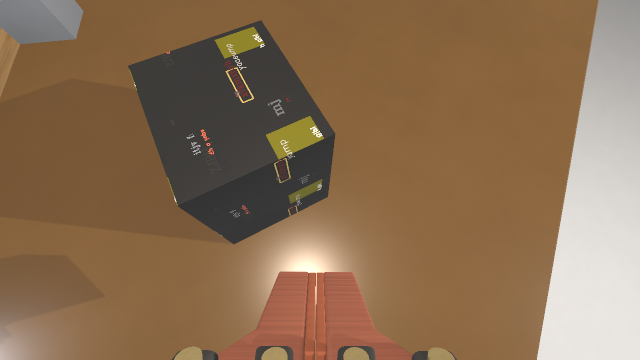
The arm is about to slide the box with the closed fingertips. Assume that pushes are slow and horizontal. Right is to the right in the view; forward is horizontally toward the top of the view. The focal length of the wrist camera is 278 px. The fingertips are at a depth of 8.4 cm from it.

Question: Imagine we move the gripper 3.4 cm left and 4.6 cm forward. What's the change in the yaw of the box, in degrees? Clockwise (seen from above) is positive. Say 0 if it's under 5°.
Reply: 16

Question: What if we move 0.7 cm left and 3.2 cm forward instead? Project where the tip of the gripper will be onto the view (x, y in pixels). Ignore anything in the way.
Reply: (297, 202)

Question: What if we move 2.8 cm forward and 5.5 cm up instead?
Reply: (316, 116)
